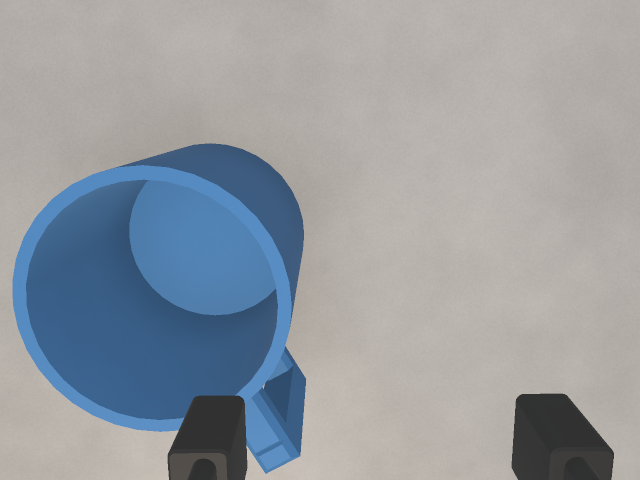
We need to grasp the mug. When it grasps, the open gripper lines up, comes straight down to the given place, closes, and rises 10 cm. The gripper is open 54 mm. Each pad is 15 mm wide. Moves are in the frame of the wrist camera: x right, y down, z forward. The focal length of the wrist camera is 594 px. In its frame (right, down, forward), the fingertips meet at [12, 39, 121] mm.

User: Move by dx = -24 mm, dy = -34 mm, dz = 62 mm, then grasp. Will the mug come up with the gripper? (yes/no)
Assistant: yes
